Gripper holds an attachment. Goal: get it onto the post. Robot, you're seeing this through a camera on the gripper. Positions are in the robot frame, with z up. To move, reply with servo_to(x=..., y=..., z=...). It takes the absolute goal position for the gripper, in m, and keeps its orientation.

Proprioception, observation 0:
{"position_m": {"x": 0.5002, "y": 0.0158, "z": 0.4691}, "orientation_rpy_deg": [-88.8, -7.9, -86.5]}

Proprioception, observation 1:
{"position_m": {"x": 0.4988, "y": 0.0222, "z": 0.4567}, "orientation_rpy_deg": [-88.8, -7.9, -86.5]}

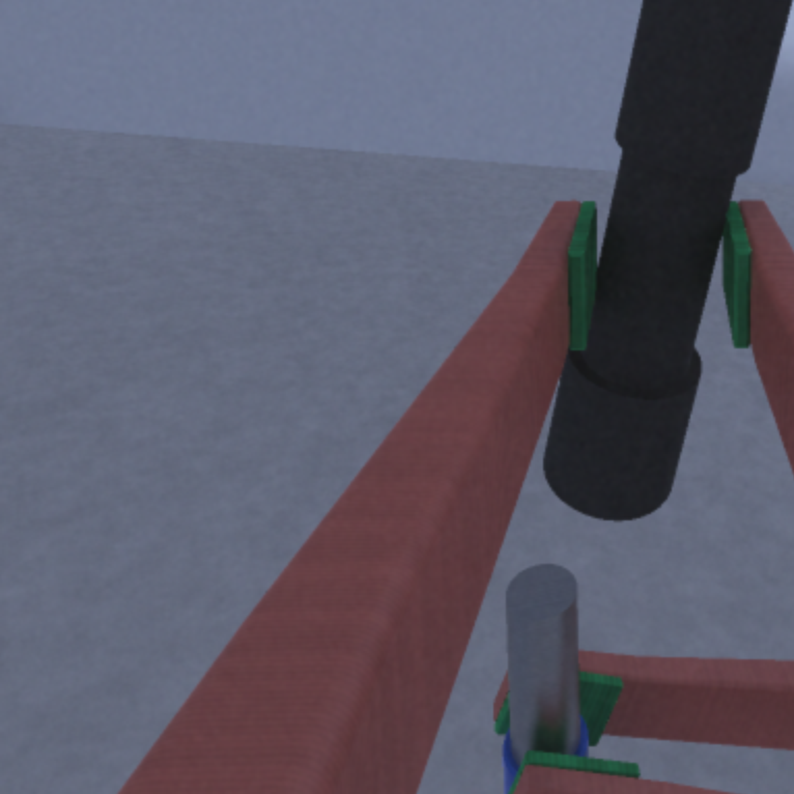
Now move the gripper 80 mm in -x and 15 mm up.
servo_to(x=0.4188, y=0.0222, z=0.4717)
